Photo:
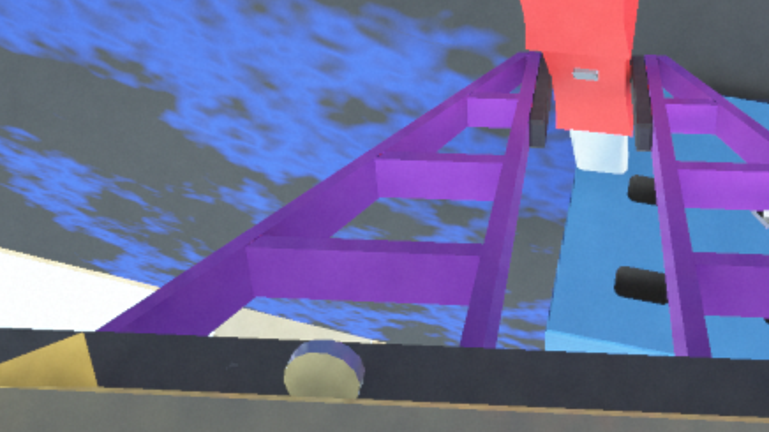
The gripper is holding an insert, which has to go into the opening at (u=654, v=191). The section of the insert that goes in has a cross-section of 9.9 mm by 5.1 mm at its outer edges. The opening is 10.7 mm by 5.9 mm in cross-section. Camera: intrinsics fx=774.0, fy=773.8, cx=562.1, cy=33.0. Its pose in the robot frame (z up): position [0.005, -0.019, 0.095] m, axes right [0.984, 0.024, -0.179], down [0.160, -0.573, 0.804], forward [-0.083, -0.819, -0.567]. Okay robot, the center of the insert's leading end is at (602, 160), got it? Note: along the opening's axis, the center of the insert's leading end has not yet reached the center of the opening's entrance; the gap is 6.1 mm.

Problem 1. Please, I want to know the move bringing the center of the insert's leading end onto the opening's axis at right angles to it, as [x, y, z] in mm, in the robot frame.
[11.2, 0.0, 1.8]

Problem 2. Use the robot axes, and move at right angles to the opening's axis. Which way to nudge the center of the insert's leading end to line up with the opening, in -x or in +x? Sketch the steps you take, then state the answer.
Move right ≈ 11.3 mm, along [1.00, 0.00, 0.07]
Move away from the camera ≈ -1.0 mm, along [0.07, 0.00, -1.00]
x: 11.3 × 1.0 + -1.0 × 0.07 = 11.2 mm
Final answer: +x

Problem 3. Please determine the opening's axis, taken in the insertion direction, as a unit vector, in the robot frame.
[0.00, -1.00, 0.00]

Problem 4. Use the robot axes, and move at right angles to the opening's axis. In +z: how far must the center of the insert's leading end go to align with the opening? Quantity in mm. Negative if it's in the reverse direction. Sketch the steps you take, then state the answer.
Move right ≈ 11.3 mm, along [1.00, 0.00, 0.07]
Move away from the camera ≈ -1.0 mm, along [0.07, 0.00, -1.00]
z: 11.3 × 0.07 + -1.0 × -1.0 = 1.8 mm
Final answer: 1.8

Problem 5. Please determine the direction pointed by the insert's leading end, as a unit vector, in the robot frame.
[0.11, -0.99, -0.07]

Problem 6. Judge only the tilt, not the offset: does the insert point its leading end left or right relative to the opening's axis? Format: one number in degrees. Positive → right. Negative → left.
6

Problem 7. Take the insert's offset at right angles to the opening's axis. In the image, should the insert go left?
No

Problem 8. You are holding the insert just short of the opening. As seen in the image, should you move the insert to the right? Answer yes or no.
Yes

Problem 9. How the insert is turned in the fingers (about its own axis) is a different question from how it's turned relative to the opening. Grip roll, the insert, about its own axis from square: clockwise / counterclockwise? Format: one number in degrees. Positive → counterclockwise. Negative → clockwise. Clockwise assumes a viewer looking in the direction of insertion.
-7

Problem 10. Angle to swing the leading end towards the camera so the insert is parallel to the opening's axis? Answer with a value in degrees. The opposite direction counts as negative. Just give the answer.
5

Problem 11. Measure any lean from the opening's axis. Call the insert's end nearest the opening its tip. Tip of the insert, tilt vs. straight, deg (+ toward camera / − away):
-5°

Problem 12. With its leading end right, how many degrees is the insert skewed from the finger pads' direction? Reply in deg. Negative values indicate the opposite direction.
4

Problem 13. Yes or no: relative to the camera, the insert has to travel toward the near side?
Yes

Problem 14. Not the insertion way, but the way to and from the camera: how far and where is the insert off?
1.0 mm too far from the camera

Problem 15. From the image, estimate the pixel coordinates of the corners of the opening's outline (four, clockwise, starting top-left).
(630, 173), (682, 182), (680, 210), (626, 200)

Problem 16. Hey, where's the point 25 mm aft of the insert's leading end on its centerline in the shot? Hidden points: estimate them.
(595, 102)

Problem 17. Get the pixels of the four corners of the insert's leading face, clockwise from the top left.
(580, 146), (627, 151), (625, 174), (577, 169)

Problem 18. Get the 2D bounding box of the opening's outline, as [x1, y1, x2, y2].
[626, 173, 682, 210]

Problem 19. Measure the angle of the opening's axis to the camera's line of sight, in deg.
25

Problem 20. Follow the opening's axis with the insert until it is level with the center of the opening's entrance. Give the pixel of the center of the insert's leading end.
(600, 173)
